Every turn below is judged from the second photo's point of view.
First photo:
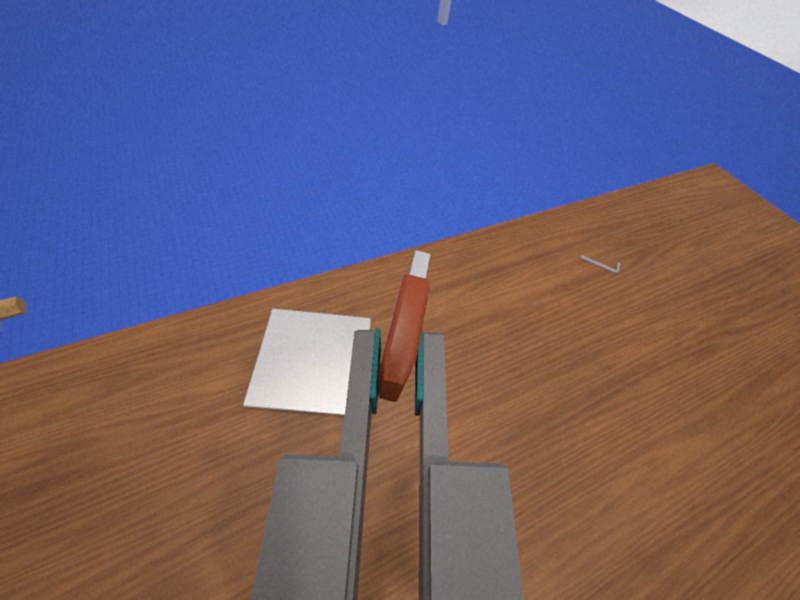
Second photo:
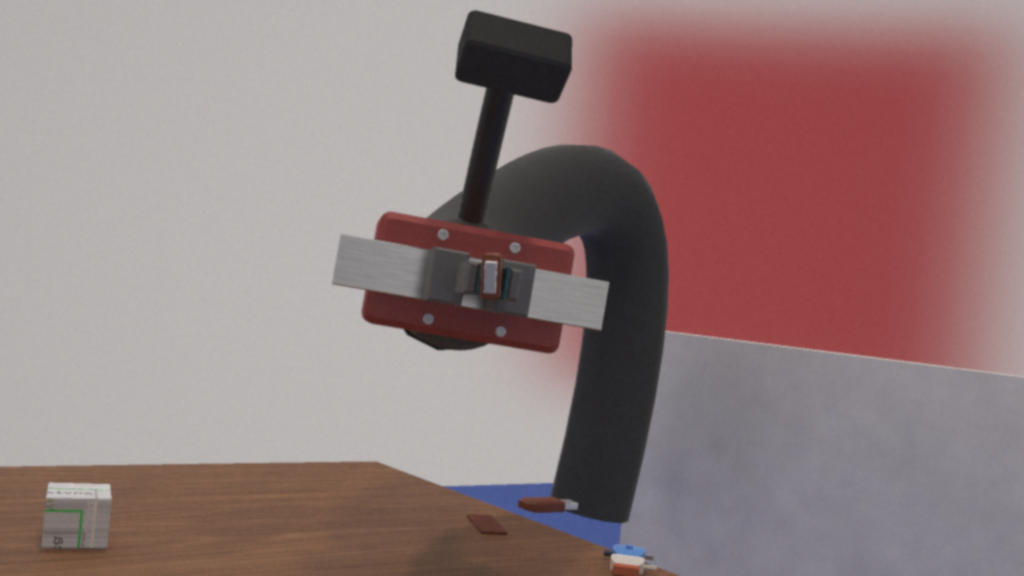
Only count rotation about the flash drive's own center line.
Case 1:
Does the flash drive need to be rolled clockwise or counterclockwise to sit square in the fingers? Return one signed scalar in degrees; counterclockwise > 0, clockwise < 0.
-8

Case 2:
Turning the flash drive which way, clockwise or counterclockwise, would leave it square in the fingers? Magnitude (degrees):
Clockwise, 8 degrees
